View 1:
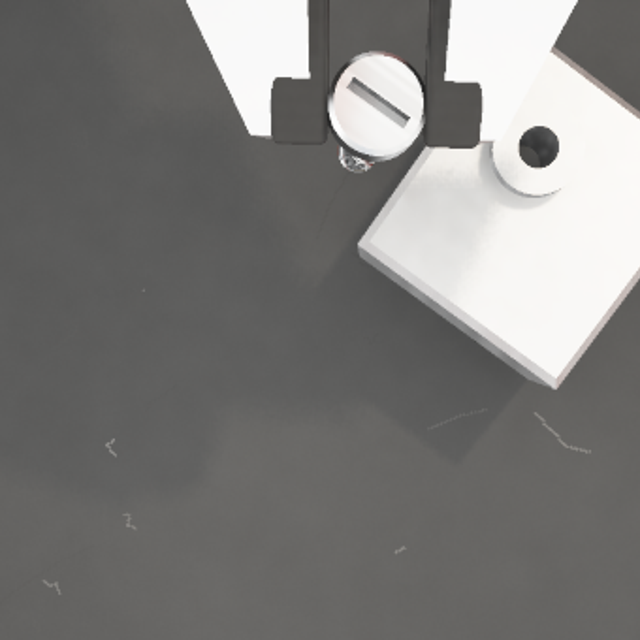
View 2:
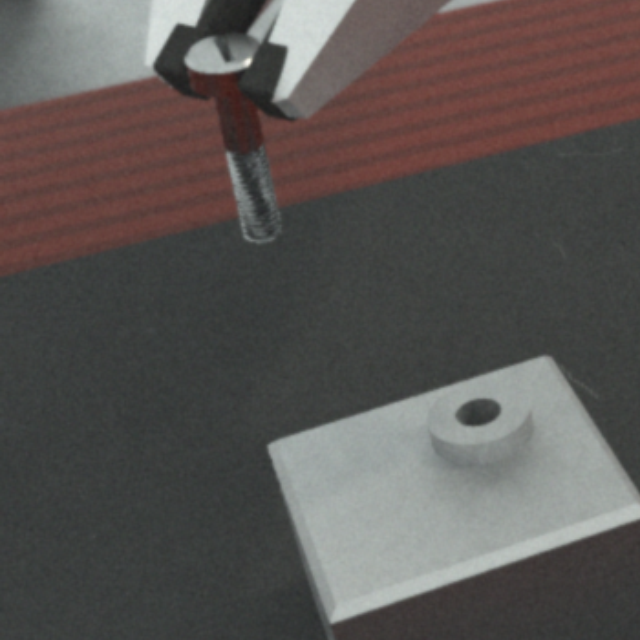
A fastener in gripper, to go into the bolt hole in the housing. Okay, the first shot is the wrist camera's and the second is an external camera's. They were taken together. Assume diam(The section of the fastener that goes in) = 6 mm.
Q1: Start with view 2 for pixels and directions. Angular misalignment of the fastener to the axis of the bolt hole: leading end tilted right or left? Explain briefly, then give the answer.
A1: Leading end at (263, 233)
30 mm back along its center line: (225, 57)
If it were straight, that would be at (212, 53)
The difference has a component of 12.5 px right
At about 7.1 px/mm, that's 12.5 / 7.1 = 1.8 mm
Its tail end leans asin(1.8 / 30) = 3° that way, so its leading end points left
So: left

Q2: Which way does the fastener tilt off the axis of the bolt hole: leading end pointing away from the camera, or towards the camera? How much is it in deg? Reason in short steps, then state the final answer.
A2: If it were straight, the fastener would be seen about 62° from end-on
It's seen about 58° from end-on
Its tail end leans 62 - 58 = 4° towards the camera, so its leading end points away from the camera
So: 4° away

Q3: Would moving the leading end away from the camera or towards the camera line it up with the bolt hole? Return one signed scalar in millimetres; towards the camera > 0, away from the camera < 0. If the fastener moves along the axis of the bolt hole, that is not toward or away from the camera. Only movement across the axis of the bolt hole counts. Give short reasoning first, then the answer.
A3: View 2: leading end at (263, 233), bolt hole at (478, 412)
View 1: leading end at (357, 151), bolt hole at (538, 147)
Let g be the gap along the axis, d the offset away from view 2's camera, and s the offset to the right in view 2
s ≈ -25.4 mm
In view 2 it looks 33.6 mm out along the axis: 0.81 g + 0.58 d + 0.03 s = 33.6
In view 1 it looks -18.6 mm across the axis (right is positive): -1.0 d - 0.03 s = -18.6
Solving: g = 28.6 mm, d = 19.4 mm
So: 19.4

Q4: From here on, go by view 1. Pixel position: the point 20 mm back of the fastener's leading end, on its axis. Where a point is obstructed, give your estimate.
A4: (369, 123)

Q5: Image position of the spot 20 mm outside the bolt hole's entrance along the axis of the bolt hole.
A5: (562, 122)

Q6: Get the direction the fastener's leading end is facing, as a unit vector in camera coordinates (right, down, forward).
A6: [-0.08, -0.15, 0.99]

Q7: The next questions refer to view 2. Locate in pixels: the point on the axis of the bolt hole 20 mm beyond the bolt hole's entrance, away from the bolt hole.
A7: (455, 304)

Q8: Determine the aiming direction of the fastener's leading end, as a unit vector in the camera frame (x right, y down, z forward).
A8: [0.06, 0.78, 0.63]

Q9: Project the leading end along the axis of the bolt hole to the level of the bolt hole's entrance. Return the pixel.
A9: (305, 383)

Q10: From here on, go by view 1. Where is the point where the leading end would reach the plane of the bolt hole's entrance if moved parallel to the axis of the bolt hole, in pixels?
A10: (360, 181)

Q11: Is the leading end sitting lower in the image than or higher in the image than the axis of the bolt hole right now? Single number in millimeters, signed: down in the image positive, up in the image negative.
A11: 5.7

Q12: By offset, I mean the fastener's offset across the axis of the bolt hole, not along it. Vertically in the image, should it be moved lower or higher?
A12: Higher
